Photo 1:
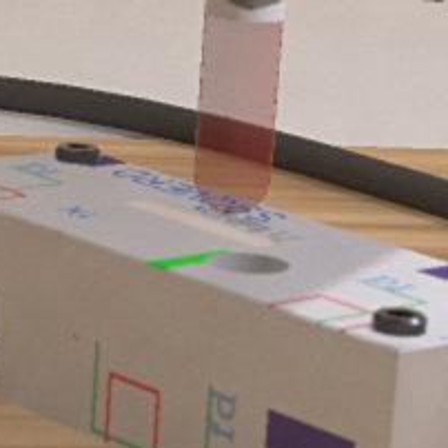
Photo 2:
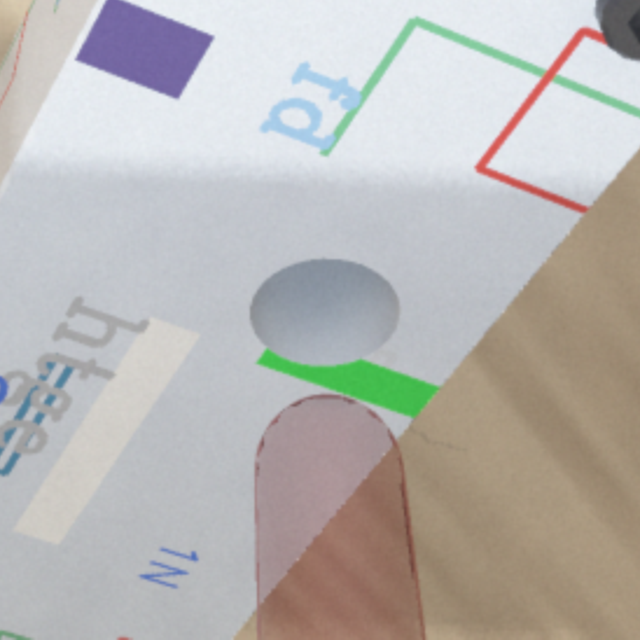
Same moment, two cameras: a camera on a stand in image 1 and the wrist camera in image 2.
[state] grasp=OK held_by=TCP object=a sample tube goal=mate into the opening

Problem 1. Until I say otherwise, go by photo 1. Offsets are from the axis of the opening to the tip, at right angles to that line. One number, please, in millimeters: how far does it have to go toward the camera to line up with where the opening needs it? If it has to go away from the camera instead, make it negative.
+1.2 mm
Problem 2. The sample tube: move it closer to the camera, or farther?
Closer
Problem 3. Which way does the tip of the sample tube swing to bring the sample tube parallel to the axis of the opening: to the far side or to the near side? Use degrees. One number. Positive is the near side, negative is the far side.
0
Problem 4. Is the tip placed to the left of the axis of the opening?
Yes
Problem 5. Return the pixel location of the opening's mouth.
(248, 263)
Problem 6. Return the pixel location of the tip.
(229, 212)
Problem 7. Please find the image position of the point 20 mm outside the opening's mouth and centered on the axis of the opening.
(261, 86)
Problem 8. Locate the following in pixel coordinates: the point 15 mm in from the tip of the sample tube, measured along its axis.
(239, 79)
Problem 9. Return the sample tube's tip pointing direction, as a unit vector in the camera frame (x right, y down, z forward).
[-0.07, 0.94, 0.34]
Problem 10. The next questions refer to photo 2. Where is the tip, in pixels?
(324, 413)
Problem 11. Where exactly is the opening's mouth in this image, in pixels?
(324, 313)
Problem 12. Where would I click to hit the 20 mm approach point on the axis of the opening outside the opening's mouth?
(348, 611)
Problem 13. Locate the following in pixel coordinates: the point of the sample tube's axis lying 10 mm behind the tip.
(335, 562)
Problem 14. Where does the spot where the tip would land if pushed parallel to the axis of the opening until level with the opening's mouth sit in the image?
(319, 344)
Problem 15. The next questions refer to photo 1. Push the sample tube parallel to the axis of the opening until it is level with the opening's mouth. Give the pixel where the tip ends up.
(226, 259)
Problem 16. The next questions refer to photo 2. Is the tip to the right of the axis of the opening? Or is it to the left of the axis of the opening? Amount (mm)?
Left, 0.5 mm
